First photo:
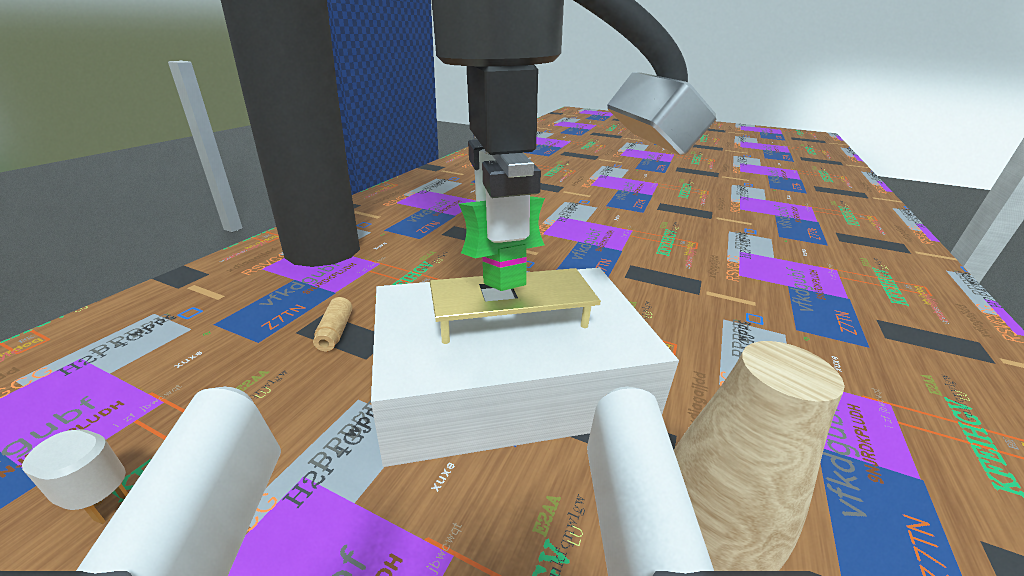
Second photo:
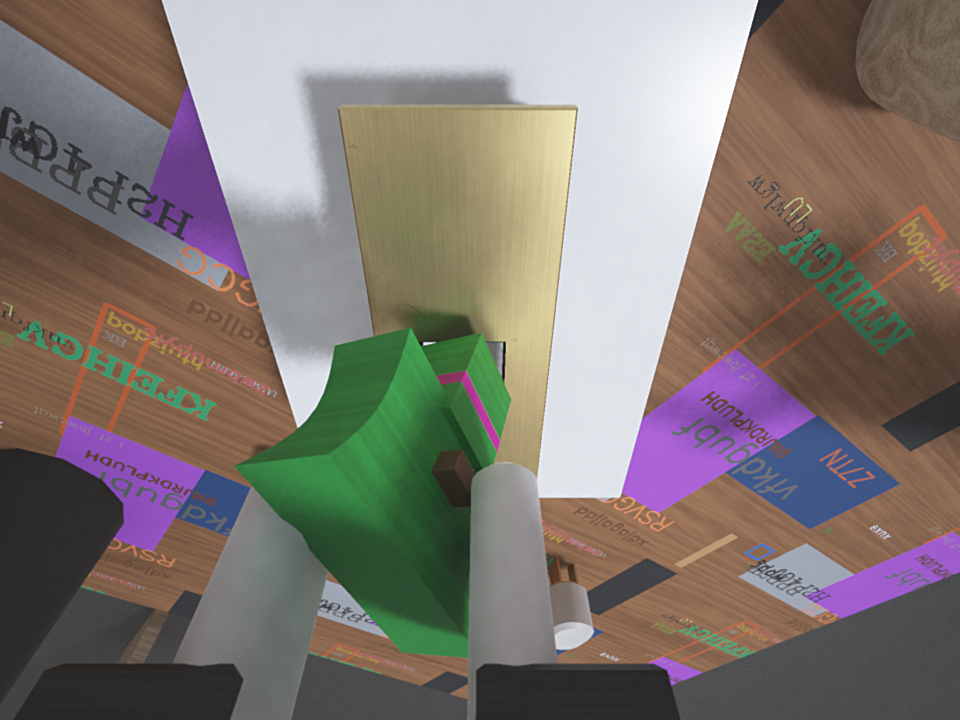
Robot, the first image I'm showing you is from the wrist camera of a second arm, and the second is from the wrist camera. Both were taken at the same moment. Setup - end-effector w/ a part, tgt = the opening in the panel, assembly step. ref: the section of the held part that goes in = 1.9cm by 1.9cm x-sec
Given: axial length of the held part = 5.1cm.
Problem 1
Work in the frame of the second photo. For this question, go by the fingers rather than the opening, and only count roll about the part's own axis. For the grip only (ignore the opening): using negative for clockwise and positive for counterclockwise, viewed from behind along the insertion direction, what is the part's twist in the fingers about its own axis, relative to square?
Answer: 22°
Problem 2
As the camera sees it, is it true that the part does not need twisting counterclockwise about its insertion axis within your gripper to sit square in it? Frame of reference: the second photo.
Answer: Yes
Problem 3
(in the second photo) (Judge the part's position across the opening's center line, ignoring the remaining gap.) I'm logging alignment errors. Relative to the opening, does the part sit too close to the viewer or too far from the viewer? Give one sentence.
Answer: It sits too close to the viewer.
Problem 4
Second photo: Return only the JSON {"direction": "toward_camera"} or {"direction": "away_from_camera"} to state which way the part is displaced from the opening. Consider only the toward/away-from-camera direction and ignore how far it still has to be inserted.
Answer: {"direction": "toward_camera"}
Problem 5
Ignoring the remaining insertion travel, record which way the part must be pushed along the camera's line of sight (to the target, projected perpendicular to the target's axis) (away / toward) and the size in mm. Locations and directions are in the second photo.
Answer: Away, 4 mm
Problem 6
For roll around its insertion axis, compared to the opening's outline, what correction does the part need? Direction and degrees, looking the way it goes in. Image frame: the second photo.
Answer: Clockwise 22°
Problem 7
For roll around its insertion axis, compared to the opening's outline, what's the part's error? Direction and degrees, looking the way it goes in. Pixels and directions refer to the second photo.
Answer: Counterclockwise 22°
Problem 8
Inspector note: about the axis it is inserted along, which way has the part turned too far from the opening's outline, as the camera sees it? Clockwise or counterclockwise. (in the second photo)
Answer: counterclockwise
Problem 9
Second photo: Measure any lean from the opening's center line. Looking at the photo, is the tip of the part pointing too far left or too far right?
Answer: It's pointing too far right.
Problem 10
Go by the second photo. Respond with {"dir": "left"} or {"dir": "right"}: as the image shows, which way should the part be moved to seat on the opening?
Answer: {"dir": "right"}
